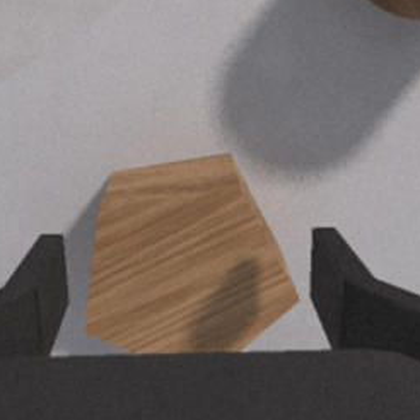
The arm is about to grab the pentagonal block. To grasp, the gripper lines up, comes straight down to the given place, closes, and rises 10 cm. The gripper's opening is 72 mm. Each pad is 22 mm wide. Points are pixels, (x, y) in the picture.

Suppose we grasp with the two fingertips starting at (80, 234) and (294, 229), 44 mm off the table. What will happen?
The fingers miss it, and close on air.
